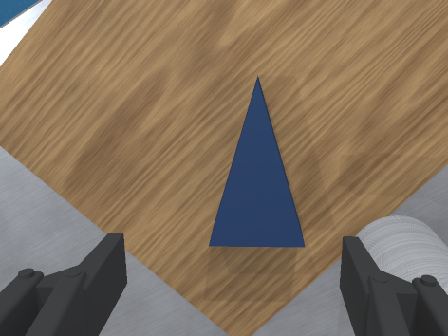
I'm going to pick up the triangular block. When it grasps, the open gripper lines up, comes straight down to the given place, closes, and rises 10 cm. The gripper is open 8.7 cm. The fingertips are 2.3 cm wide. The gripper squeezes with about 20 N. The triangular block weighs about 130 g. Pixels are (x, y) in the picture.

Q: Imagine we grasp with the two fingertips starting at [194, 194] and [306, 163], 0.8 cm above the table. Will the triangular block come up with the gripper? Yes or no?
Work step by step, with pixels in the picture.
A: Way in: clear.
The fingers overlap it by 2.8 cm from their tips.
Width at the pads: 5.2 cm
Once gripped, the pads press on it about 15° from head-on.
Weight: about 130 g
Center of mass: [257, 186], 0.4 cm horizontally from the middle of where it's gripped
The pads can hold that.
Answer: Yes
